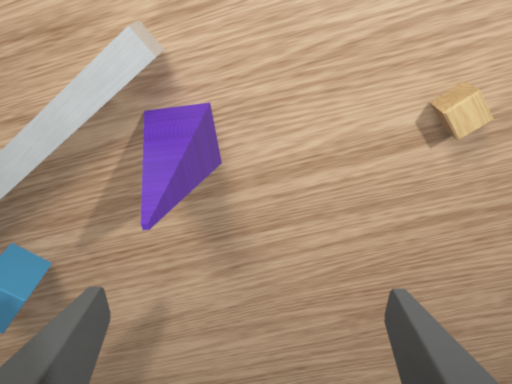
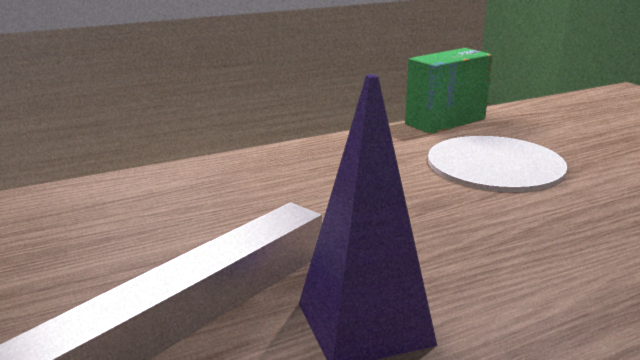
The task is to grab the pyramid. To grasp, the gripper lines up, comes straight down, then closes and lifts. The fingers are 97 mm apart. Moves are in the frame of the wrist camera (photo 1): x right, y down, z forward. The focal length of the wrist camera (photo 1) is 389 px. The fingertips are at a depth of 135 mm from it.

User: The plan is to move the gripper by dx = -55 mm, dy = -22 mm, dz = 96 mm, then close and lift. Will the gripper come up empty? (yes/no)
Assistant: no

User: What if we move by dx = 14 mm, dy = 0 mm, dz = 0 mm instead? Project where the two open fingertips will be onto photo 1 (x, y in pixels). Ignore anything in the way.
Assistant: [148, 301] and [428, 303]

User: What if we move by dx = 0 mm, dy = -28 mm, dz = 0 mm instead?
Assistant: [107, 222] and [387, 223]

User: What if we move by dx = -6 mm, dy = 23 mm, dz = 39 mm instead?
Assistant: [126, 328] and [343, 329]
